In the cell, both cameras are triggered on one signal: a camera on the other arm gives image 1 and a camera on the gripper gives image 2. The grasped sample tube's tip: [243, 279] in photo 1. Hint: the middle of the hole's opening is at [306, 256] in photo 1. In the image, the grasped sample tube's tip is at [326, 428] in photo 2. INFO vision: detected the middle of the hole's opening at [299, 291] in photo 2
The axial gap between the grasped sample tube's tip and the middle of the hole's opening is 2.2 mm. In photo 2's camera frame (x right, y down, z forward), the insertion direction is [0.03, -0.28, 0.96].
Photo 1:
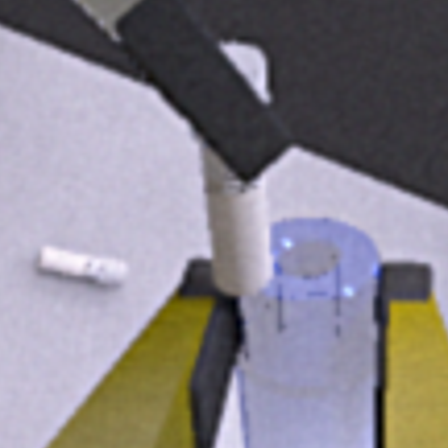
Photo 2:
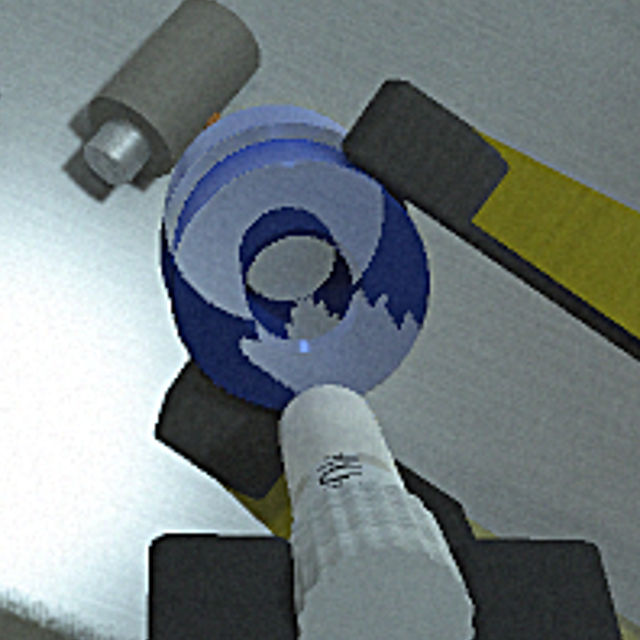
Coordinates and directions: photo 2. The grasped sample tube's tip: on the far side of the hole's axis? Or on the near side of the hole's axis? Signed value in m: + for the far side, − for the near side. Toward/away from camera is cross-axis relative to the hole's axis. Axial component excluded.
0.013

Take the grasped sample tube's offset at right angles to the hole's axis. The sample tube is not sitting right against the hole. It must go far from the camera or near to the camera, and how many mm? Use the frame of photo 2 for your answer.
Near to the camera, by 13 mm.

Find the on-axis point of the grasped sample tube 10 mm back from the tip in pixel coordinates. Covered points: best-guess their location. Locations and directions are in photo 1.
[238, 227]

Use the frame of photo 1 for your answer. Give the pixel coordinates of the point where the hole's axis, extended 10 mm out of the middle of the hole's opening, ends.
[303, 206]

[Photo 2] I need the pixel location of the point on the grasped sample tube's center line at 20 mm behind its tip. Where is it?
[352, 513]

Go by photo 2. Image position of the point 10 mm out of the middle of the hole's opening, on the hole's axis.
[309, 318]

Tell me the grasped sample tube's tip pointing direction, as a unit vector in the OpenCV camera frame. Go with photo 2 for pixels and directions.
[0.03, -0.28, 0.96]

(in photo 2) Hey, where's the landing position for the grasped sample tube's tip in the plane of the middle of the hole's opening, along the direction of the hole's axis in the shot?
[324, 420]

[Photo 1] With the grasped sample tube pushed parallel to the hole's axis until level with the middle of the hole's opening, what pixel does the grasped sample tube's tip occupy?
[244, 289]

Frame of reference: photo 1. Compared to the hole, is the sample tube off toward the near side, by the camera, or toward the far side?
Toward the near side, 8 mm.

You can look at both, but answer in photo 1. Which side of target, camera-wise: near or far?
Near.

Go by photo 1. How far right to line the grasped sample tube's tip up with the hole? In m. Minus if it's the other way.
0.010
